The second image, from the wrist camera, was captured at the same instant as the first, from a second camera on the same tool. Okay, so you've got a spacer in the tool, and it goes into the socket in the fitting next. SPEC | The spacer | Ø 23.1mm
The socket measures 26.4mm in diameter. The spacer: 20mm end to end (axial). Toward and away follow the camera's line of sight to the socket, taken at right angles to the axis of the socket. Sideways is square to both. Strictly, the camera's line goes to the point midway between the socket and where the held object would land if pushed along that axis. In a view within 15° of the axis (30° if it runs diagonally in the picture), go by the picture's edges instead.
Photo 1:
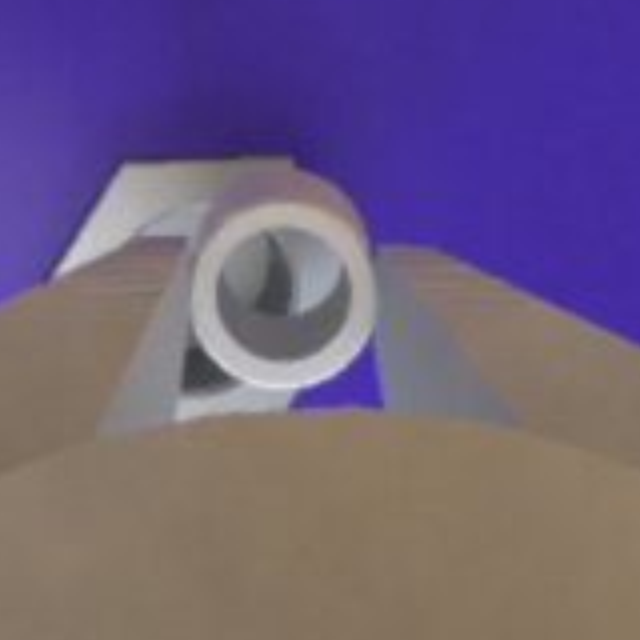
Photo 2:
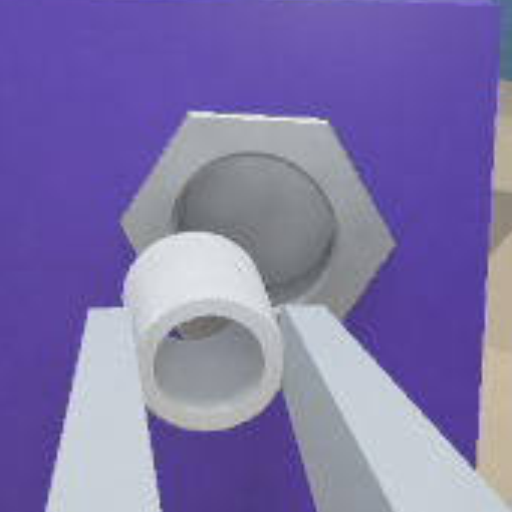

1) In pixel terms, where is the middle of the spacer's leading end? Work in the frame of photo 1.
[281, 255]
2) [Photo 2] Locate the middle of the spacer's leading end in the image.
[192, 296]
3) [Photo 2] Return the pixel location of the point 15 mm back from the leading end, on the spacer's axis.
[204, 346]
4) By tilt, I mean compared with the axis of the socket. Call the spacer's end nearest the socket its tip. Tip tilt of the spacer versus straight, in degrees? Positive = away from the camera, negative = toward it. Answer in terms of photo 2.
-4°
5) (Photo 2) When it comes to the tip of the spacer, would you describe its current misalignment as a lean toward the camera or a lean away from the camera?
Toward
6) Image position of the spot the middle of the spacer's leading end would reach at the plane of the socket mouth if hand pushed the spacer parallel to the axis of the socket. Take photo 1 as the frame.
[267, 235]
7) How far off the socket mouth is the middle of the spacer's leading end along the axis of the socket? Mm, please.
7.2 mm
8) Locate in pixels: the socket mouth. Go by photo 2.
[252, 234]
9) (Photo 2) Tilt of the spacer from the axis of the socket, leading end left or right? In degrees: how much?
17° left
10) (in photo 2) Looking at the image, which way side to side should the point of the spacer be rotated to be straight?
Right
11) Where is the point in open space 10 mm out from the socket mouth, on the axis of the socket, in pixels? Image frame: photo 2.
[247, 252]
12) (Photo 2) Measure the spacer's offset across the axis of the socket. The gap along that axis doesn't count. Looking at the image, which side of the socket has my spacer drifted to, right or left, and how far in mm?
Left, 5.9 mm
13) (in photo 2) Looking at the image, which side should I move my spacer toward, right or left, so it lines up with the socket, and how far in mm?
Right, 5.9 mm
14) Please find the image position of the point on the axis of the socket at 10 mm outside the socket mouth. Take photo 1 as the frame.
[216, 333]
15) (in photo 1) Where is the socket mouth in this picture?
[200, 302]
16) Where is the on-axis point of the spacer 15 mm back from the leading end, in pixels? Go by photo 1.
[282, 283]
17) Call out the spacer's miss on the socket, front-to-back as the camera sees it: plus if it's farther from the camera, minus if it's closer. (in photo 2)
+11.4 mm
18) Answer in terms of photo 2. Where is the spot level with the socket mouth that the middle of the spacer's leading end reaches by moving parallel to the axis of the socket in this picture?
[198, 281]
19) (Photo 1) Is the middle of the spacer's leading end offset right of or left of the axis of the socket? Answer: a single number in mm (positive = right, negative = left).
12.5
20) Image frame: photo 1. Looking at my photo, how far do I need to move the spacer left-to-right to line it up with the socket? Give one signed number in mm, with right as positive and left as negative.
-12.5 mm
